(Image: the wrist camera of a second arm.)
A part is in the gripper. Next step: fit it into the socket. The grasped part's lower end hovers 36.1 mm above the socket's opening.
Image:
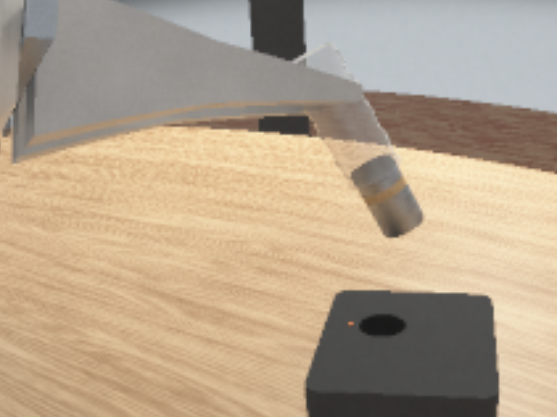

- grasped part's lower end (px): (404, 225)
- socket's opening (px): (382, 325)
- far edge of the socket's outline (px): (382, 314)
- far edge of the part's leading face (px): (403, 218)
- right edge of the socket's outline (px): (405, 324)
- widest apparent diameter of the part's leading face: 43 px
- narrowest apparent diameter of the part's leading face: 15 px
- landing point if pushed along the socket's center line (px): (405, 322)
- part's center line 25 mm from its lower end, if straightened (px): (404, 152)
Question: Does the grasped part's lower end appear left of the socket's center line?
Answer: no
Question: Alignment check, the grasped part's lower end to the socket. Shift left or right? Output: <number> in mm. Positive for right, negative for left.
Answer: -8.0
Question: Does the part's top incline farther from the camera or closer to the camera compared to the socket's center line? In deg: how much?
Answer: 2° closer
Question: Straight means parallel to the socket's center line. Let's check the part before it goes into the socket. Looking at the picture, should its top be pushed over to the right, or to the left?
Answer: Right
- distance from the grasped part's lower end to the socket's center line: 8.2 mm
